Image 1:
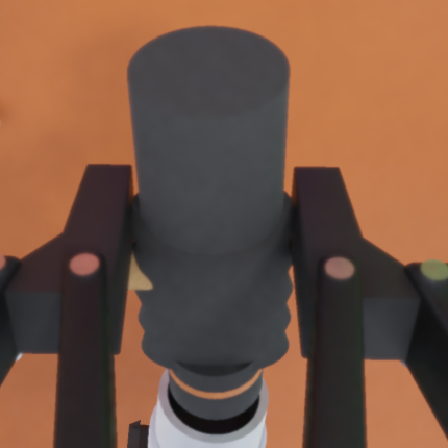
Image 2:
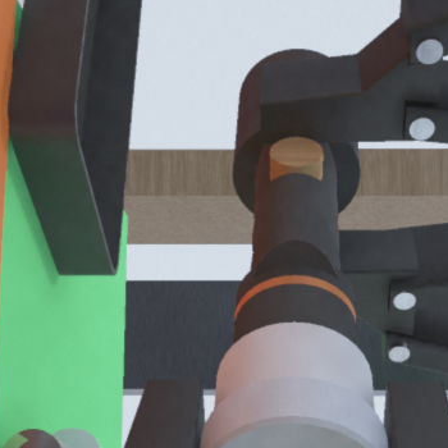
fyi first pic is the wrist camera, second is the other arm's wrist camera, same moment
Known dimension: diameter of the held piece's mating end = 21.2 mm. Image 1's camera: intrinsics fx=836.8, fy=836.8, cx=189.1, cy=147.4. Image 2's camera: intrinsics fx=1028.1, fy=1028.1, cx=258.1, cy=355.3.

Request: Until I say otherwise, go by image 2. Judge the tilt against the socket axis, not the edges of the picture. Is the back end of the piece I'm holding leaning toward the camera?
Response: Yes.
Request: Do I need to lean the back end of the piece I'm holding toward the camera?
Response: No.
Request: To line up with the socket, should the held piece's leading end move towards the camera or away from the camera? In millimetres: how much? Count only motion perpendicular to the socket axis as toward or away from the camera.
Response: 0 mm
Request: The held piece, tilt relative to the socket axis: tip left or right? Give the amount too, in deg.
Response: 0°
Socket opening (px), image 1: (213, 393)
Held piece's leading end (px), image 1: (215, 380)
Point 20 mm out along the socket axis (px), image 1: (221, 339)
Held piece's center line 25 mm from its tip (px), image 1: (214, 309)
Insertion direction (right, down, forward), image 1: [-0.07, 0.77, 0.64]
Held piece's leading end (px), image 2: (294, 365)
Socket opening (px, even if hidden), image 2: (294, 384)
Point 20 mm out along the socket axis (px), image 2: (294, 313)
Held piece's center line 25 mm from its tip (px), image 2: (295, 270)
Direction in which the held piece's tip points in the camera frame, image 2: [-0.03, 0.70, -0.72]
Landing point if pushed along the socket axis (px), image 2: (294, 384)
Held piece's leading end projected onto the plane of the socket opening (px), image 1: (213, 393)
